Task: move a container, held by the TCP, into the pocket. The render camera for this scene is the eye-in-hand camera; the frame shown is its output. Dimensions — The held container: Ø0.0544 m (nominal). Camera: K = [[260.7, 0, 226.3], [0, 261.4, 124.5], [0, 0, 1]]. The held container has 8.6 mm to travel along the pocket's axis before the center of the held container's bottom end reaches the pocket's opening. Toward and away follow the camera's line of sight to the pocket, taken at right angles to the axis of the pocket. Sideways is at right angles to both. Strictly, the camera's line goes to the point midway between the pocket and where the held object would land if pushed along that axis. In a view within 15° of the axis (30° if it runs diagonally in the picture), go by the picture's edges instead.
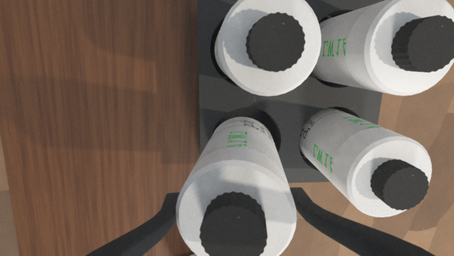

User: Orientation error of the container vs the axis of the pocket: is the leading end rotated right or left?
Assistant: Right

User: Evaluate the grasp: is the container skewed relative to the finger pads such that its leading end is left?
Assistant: No

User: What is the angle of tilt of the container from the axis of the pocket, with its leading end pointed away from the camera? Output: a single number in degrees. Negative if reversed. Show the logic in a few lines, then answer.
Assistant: Leading end at (241, 147)
50 mm back along its center line: (239, 169)
If it were straight, that would be at (251, 172)
The difference has a component of 6.8 px toward the camera
At about 1.38 px/mm, that's 6.8 / 1.38 = 4.9 mm
Its rear end leans asin(4.9 / 50) = 6° that way, so its leading end points away from the camera
Answer: 6
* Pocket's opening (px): (246, 142)
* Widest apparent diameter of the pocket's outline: 70 px
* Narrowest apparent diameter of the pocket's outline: 66 px
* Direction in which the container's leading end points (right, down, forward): [0.08, -0.20, 0.98]
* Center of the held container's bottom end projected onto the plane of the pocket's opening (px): (240, 144)
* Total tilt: 9°
